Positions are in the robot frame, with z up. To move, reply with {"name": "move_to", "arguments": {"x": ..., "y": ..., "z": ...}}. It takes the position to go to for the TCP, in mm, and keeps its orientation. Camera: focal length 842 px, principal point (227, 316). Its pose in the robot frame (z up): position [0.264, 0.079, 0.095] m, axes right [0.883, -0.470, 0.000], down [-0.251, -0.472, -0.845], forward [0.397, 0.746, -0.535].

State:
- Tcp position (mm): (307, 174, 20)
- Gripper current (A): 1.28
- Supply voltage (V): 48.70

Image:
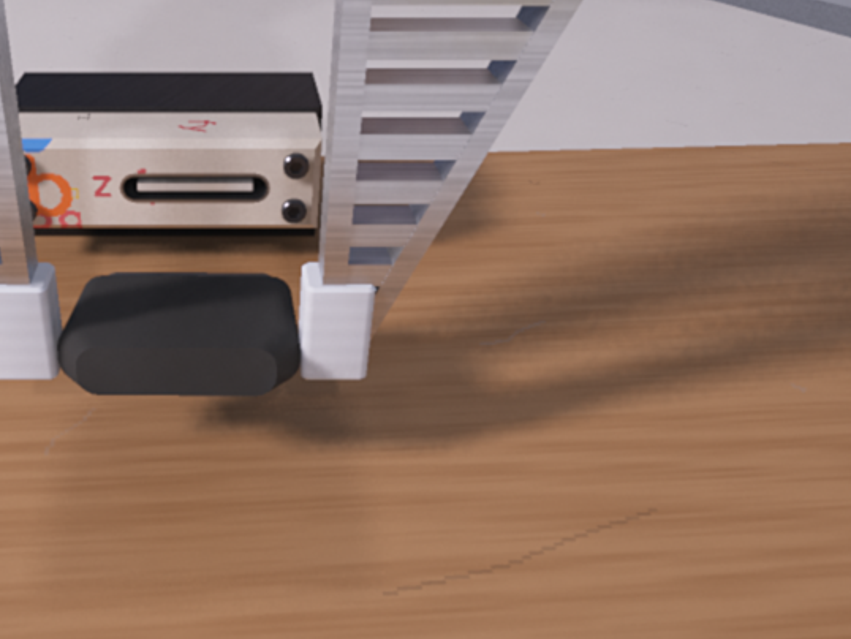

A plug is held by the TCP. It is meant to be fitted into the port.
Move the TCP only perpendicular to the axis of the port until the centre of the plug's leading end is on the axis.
{"name": "move_to", "arguments": {"x": 307, "y": 174, "z": 23}}
